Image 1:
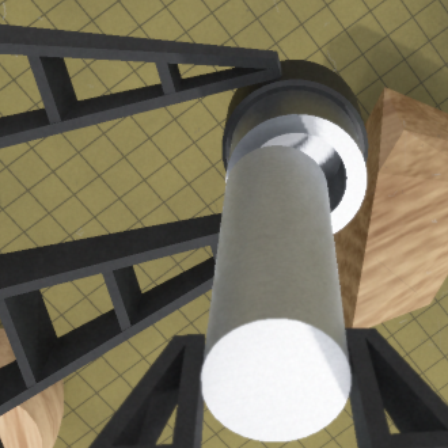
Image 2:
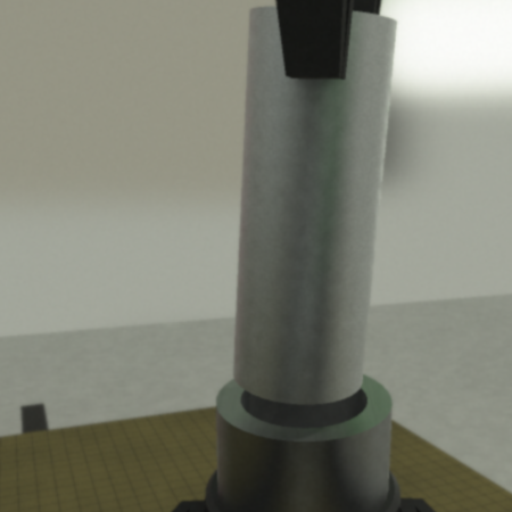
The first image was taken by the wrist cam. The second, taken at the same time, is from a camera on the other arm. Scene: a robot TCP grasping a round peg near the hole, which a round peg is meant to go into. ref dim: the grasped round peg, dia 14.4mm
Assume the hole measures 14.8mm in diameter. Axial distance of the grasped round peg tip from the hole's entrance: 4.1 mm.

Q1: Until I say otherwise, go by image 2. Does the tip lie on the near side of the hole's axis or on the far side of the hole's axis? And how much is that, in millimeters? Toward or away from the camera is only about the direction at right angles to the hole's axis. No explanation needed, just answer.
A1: 2.8 mm to the near side

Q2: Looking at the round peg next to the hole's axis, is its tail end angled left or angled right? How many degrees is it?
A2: 3 degrees right

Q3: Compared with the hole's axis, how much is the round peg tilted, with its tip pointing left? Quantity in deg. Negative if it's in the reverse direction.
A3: 3

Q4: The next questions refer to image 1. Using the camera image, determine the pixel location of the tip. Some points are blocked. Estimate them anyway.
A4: (276,191)

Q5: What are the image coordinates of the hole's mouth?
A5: (296,180)

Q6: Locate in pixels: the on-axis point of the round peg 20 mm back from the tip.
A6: (276,274)

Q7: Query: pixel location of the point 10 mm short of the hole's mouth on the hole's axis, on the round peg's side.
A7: (297,211)

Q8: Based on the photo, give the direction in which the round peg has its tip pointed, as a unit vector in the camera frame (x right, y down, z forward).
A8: [-0.03, -0.32, 0.95]

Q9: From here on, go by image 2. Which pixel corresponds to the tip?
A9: (297,374)

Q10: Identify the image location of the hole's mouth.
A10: (304,397)

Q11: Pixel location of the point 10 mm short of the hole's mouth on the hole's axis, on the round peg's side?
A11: (305,316)

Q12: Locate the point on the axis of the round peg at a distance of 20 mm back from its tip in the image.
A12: (310,196)

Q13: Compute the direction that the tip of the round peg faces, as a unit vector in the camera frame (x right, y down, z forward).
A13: [-0.07, 0.97, 0.25]

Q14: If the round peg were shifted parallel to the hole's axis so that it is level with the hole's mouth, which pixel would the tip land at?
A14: (297,408)

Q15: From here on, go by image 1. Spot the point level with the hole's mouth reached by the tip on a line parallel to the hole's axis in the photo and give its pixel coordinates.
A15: (276,179)

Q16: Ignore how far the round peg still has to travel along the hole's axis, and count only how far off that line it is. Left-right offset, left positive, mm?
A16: 2.9 mm

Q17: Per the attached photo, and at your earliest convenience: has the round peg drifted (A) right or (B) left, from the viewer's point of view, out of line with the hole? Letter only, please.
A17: B

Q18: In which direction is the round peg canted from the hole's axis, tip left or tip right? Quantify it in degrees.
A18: 0 degrees
